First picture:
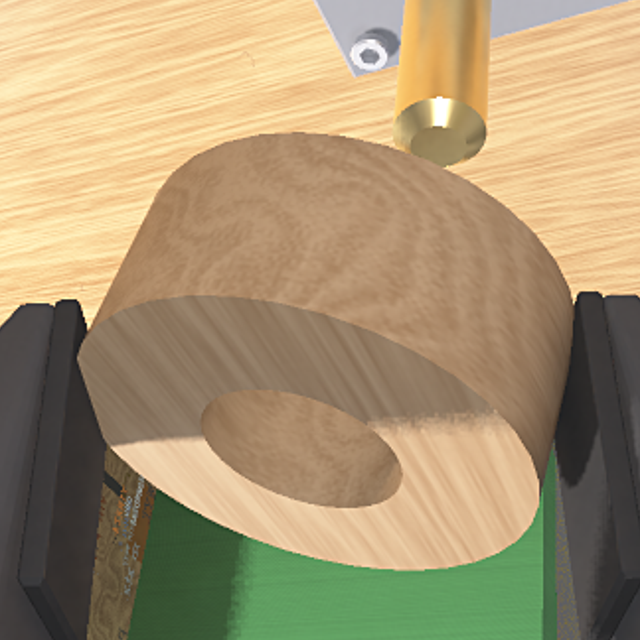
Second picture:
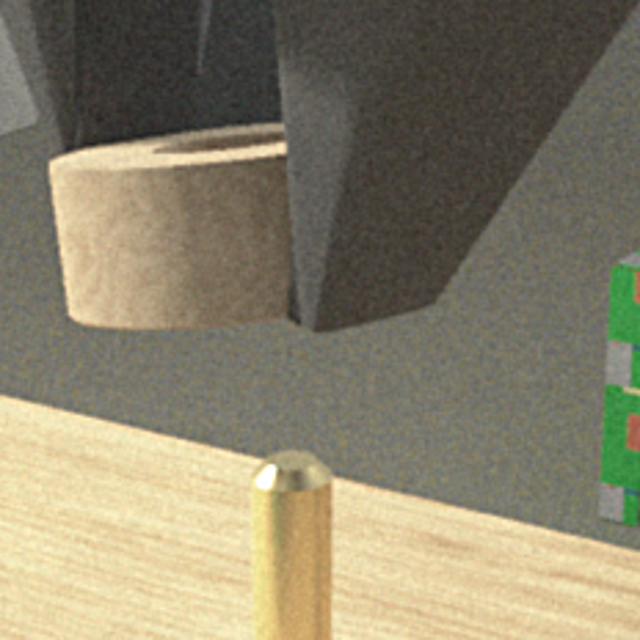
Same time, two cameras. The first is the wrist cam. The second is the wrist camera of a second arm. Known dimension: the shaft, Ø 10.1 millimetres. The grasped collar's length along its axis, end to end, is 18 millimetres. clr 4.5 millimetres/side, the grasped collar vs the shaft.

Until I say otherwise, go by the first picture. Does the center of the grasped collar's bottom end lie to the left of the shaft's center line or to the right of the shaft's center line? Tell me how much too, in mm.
left, 7.1 mm

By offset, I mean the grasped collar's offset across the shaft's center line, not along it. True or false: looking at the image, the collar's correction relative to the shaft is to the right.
True

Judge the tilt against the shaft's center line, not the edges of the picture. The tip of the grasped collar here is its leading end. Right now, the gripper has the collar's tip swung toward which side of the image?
Right

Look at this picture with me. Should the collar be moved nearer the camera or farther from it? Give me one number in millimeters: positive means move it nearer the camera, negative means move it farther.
+1.3 mm

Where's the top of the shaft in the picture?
(438, 147)

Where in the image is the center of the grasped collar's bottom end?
(355, 298)

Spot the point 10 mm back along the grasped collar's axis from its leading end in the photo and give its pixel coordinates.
(326, 379)

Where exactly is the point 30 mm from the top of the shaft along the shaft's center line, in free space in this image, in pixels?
(422, 381)

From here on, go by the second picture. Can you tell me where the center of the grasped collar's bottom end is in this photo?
(247, 293)

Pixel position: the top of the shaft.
(291, 460)

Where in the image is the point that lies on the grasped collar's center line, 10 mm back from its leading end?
(238, 211)

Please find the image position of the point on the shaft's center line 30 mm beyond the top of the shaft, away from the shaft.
(289, 225)

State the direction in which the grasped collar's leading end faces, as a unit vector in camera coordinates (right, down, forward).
[0.10, 0.97, 0.21]

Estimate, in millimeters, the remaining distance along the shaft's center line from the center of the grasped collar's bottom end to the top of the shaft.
19.9 mm

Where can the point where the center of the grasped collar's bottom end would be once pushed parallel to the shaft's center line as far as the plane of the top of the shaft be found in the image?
(250, 444)

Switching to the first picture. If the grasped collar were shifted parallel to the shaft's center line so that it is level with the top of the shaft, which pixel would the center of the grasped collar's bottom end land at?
(370, 151)
